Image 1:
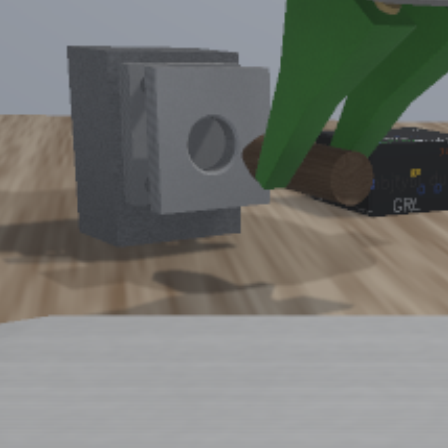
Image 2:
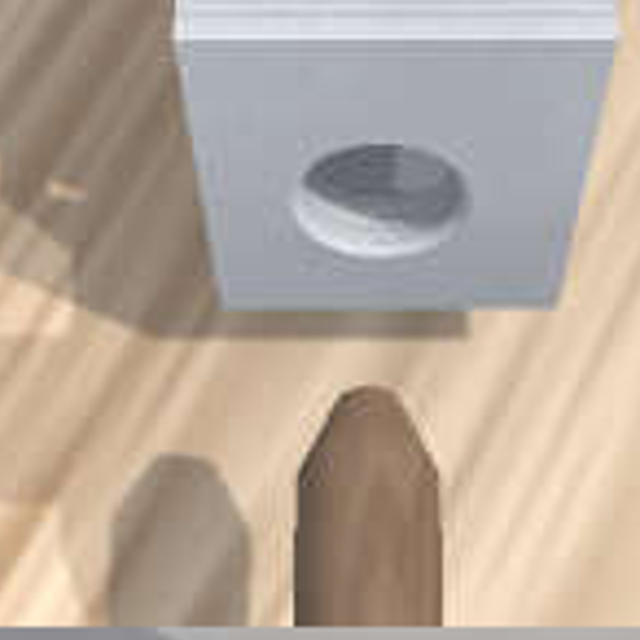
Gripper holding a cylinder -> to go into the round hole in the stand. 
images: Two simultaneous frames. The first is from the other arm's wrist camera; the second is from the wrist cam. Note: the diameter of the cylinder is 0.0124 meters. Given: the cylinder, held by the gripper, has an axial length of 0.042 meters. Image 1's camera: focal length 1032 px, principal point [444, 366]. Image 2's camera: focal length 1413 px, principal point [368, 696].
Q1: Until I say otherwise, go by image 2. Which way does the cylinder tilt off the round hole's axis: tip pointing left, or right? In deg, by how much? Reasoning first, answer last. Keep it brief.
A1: Tip at [368, 401]
10 mm back along its center line: [368, 507]
If it were straight, that would be at [368, 507]
The difference has a component of 0.0 px left
At about 11.8 px/mm, that's 0.0 / 11.8 = 0.0 mm
Its tail end leans asin(0.0 / 10) = 0° that way
Answer: 0°
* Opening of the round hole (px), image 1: [213, 145]
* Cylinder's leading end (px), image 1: [250, 154]
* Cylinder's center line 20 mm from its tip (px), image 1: [296, 165]
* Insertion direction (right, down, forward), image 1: [-0.68, -0.27, 0.68]
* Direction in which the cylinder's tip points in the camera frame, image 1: [-0.68, -0.27, 0.68]
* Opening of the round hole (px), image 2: [381, 203]
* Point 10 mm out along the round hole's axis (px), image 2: [381, 299]
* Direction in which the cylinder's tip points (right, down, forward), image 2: [0.00, -0.96, 0.29]
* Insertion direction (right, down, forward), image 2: [0.00, -0.96, 0.29]
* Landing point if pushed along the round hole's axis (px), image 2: [368, 203]
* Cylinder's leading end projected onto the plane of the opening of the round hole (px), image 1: [209, 145]

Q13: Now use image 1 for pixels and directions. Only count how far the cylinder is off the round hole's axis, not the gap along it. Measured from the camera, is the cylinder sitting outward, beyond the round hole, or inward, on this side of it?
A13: Inward
